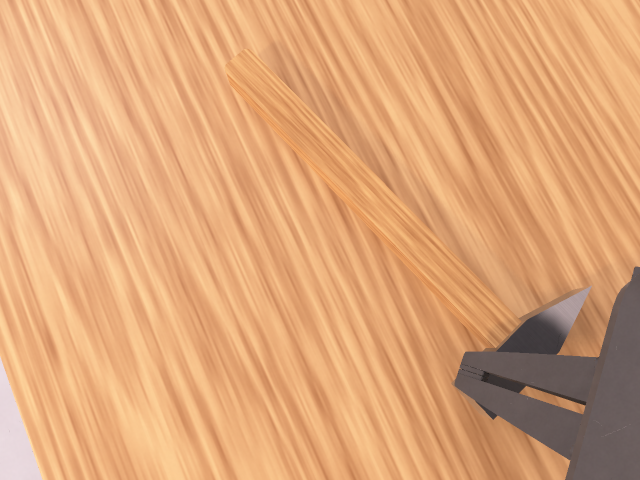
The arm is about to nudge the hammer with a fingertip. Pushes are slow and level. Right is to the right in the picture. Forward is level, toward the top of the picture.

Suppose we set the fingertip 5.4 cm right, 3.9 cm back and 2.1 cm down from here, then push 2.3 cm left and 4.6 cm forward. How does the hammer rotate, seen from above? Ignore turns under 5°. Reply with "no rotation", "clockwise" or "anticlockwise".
no rotation
